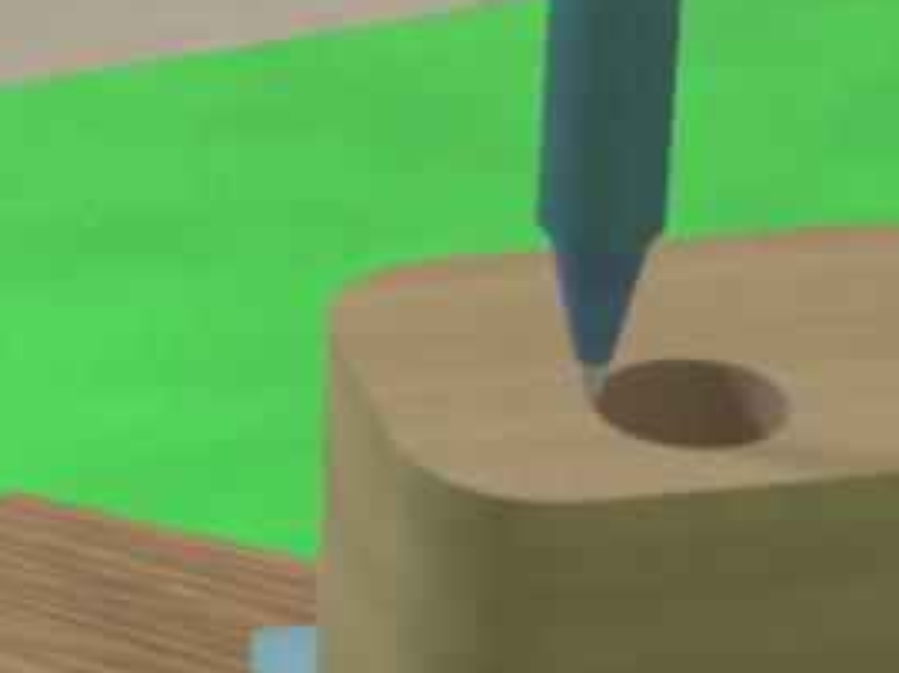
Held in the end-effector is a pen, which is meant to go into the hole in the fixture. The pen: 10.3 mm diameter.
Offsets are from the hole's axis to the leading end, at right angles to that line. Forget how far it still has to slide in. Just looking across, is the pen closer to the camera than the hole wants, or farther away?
closer
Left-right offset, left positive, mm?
8.2 mm
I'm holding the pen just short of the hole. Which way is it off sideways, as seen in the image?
Left.
